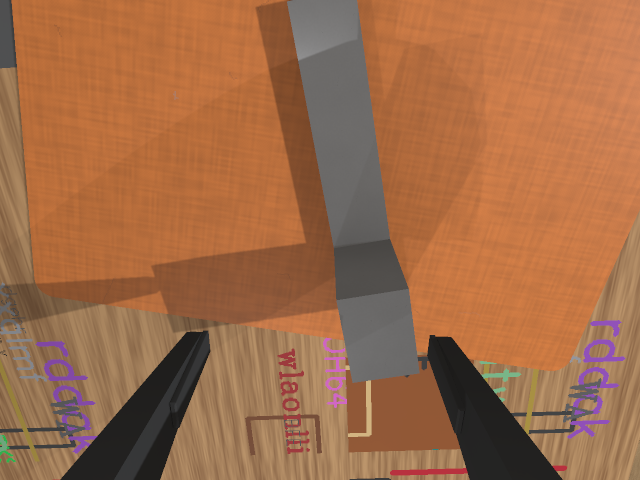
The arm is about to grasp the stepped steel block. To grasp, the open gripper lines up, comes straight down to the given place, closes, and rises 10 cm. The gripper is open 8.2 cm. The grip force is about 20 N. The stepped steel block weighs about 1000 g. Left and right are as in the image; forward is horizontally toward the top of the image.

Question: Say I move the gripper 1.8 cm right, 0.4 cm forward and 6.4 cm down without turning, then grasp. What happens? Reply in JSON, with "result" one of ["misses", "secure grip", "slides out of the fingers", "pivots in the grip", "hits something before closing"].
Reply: {"result": "secure grip"}

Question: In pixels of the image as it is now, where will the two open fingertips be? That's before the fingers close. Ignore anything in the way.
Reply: (276, 260) and (437, 263)

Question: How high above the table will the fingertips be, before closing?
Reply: 2.7 cm

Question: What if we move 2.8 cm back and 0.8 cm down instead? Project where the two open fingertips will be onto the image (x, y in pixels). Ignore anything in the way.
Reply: (220, 386) and (417, 390)

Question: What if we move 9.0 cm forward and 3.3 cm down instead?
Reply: (208, 82) and (430, 85)
